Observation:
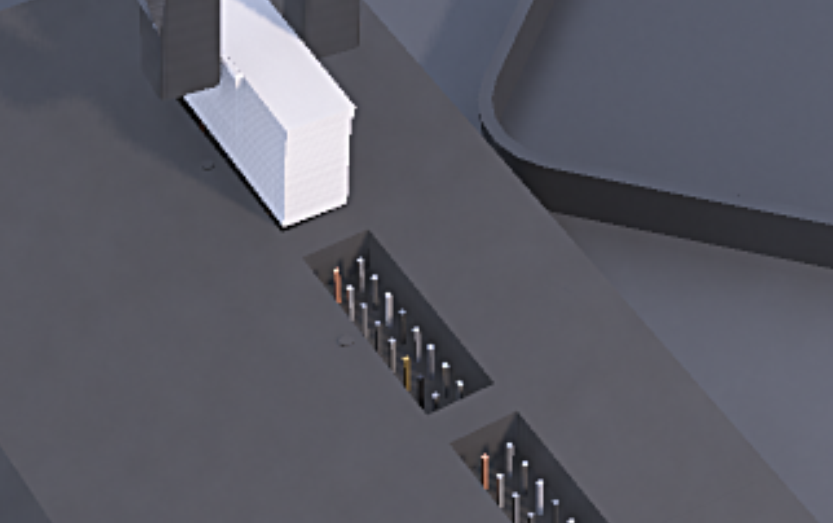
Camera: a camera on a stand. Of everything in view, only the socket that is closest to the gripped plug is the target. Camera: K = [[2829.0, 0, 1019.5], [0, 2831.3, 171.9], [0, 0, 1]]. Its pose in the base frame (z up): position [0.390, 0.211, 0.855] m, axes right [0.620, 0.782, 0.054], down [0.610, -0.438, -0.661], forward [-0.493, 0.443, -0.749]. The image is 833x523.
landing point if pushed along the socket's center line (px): [258, 146]
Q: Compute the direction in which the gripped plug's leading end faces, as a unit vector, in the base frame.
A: [-0.03, -0.15, -0.99]
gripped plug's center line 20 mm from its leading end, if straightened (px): [250, 50]
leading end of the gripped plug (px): [258, 142]
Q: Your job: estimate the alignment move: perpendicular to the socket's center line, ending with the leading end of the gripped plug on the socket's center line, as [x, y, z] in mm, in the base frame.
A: [-0.3, -0.1, 0.0]
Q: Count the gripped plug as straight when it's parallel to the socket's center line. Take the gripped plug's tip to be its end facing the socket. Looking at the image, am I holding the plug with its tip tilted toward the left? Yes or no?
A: Yes
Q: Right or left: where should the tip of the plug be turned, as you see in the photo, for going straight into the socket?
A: right
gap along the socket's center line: 0.9 mm
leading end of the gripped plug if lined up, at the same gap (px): [256, 141]
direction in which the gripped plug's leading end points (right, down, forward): [-0.19, 0.70, 0.69]
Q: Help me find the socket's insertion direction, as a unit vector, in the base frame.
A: [0.00, -0.10, -1.00]
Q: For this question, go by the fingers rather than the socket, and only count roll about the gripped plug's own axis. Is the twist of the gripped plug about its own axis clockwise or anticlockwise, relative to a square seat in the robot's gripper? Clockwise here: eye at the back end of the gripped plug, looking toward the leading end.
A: anticlockwise
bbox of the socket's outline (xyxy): [168, 64, 348, 232]
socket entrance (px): [257, 145]
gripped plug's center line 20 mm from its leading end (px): [259, 50]
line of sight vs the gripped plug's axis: 45°
